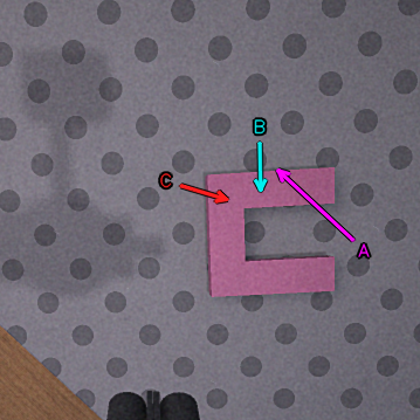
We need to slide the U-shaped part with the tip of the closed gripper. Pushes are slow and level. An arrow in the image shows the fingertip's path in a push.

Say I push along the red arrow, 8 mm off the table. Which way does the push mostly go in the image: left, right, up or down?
right

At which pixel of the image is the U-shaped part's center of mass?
(261, 233)

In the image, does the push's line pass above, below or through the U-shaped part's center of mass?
Above it

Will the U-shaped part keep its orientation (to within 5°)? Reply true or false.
false
